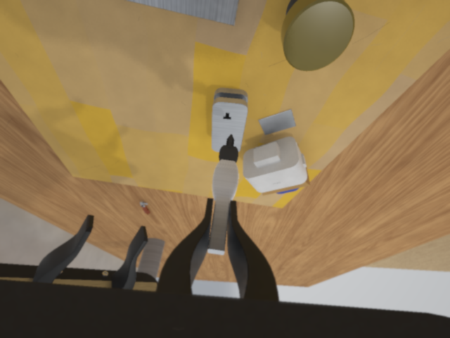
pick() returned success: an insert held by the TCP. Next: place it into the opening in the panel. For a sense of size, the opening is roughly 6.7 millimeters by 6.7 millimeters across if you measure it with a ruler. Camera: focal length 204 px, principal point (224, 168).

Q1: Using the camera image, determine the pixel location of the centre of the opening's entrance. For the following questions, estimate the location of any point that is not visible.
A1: (227, 116)
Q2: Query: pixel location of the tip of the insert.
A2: (231, 135)
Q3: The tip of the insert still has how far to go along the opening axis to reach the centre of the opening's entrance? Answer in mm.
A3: 21.7 mm
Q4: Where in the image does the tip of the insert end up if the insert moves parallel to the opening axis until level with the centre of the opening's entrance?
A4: (232, 116)
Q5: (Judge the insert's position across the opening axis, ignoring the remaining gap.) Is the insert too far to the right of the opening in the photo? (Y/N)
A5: Y
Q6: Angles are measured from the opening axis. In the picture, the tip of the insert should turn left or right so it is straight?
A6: left
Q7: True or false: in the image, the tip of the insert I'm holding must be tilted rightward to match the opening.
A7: False
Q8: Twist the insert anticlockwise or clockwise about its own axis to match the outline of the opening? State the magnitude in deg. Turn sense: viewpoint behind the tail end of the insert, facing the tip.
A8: Unclear from this view: probably between 36° clockwise and 6° anticlockwise. A closer look or another angle would help.
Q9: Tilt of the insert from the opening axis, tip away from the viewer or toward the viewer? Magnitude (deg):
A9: away, 5°
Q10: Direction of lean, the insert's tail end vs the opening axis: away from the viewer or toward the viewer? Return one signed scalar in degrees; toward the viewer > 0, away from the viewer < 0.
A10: 5
